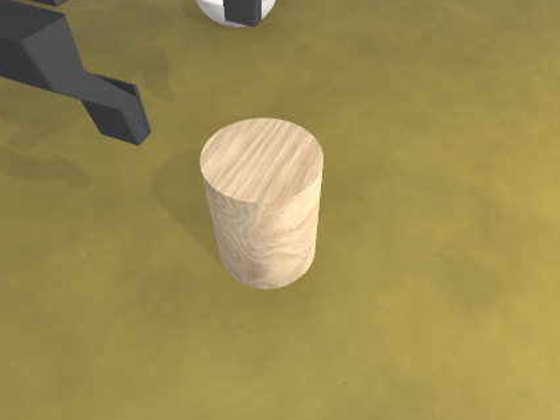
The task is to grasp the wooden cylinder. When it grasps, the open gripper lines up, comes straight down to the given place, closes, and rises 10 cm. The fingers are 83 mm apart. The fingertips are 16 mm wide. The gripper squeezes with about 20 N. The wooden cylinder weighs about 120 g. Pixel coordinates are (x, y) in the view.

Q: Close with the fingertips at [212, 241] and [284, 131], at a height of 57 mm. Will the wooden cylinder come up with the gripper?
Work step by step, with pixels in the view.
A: Way in: clear.
The fingers overlap it by 18 mm from their tips.
Width at the pads: 57 mm
Once gripped, the pads press on it head-on.
Weight: about 120 g
Center of mass: [265, 207], 6 mm horizontally from the middle of where it's gripped
The pads can hold that.
Answer: Yes
